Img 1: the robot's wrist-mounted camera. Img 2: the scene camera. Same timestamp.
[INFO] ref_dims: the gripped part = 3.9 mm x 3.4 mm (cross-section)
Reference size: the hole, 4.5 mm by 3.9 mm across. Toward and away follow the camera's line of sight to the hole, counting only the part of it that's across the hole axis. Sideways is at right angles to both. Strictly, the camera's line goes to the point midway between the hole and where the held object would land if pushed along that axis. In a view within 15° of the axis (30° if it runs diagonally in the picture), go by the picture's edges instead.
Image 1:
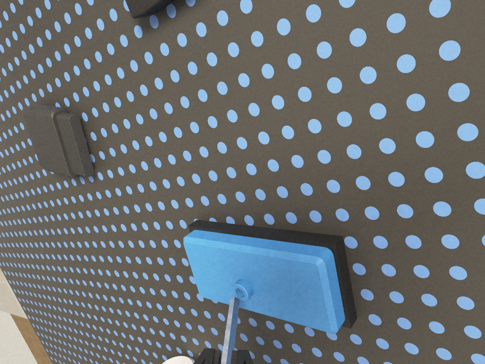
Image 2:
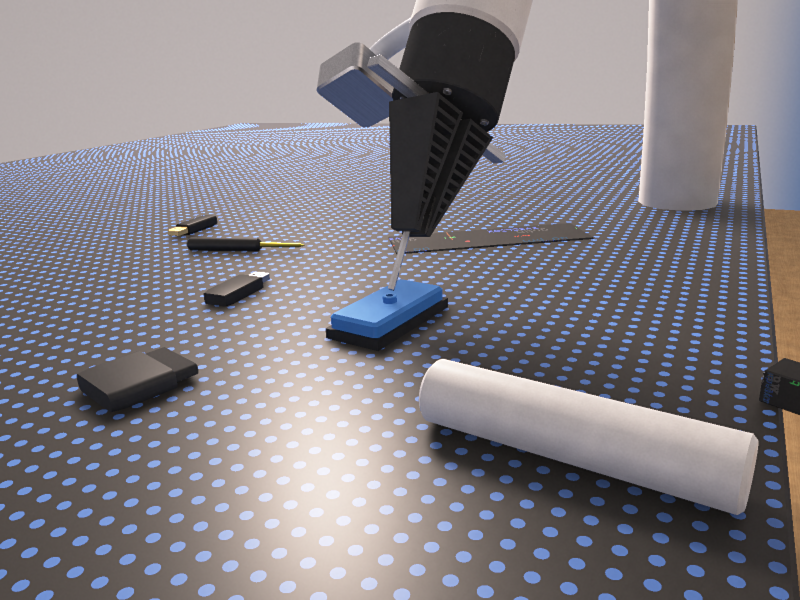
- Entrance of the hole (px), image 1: (239, 293)
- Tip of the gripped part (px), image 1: (234, 300)
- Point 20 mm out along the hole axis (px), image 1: (205, 326)
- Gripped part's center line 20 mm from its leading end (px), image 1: (230, 336)
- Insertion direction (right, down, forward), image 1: [0.59, -0.39, 0.71]
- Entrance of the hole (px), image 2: (389, 295)
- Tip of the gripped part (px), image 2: (391, 289)
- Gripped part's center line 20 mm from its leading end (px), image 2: (400, 255)
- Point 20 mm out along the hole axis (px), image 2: (387, 260)
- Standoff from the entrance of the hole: 3 mm
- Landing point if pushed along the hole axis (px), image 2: (391, 295)
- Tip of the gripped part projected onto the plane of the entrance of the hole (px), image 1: (240, 295)
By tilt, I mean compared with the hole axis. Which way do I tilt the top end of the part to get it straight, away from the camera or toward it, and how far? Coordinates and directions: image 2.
Toward the camera, 29.5 degrees
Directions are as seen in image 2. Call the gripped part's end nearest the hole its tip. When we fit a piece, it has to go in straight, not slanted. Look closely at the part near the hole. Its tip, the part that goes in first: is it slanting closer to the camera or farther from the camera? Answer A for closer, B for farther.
A
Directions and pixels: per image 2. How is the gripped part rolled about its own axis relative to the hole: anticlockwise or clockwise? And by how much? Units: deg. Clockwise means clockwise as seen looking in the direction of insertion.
Unclear from this view: probably between 46.0° clockwise and 7.0° clockwise. A closer look or another angle would help.
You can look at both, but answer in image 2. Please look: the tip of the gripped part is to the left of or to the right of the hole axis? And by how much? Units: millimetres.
1 mm right
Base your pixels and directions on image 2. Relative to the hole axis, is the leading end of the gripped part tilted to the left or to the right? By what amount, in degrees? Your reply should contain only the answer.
18.1° left
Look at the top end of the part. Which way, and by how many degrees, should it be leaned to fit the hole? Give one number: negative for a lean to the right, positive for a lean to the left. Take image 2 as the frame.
+18.1°
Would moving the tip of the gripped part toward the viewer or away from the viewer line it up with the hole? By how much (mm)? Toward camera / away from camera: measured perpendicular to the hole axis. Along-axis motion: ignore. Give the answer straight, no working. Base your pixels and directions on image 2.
1 mm away
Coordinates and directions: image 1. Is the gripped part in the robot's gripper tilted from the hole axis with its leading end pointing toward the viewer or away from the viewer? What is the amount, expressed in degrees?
27.6° away
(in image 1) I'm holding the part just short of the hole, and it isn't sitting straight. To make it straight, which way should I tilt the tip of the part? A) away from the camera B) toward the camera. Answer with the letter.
B
